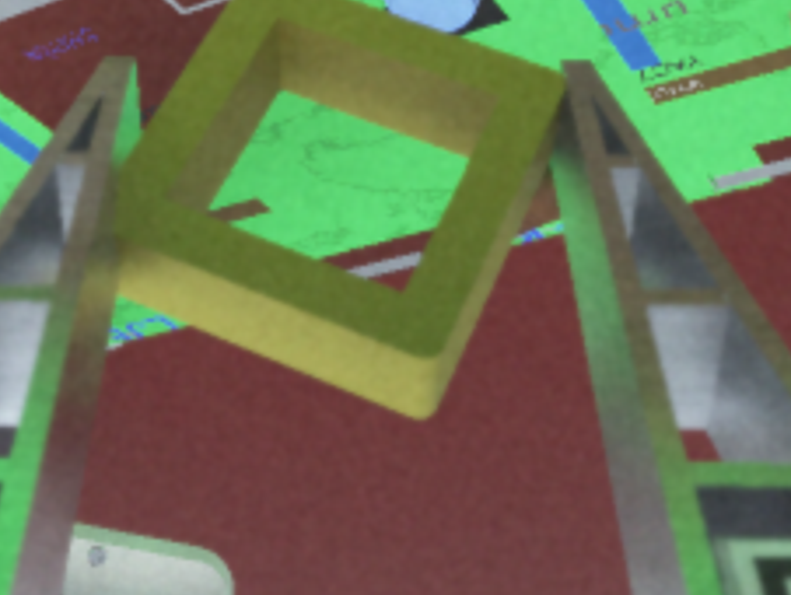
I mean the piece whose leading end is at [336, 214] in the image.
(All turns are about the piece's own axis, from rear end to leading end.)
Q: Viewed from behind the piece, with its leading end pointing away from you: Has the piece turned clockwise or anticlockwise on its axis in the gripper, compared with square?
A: Clockwise
